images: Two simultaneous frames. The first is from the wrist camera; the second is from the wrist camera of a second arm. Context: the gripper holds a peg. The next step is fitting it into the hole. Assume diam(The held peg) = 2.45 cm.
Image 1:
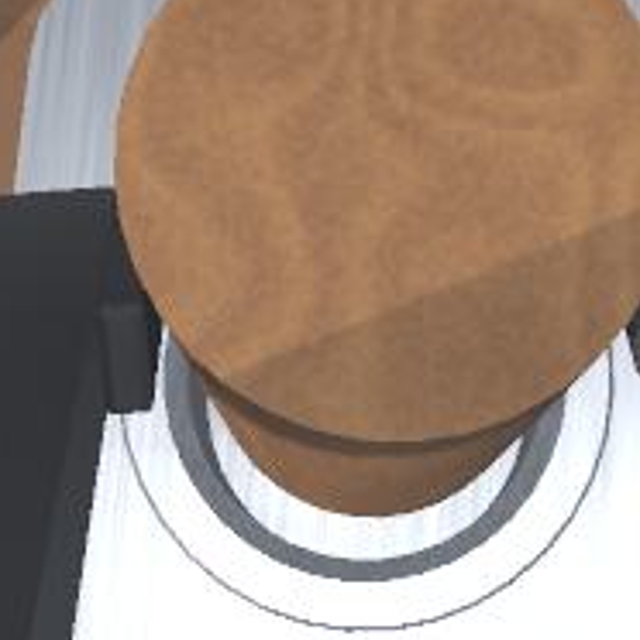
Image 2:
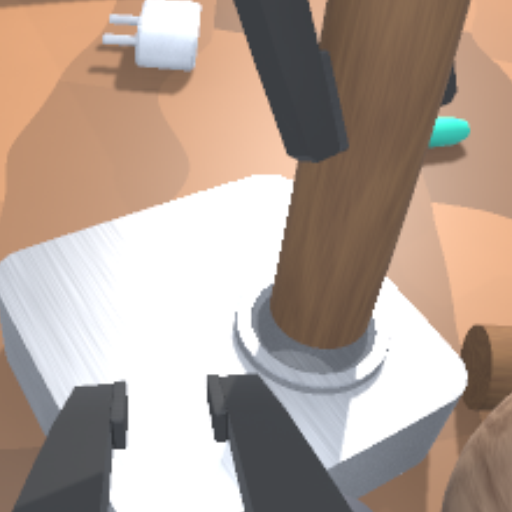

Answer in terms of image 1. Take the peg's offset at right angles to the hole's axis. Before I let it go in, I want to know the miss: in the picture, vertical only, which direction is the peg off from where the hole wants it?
Up
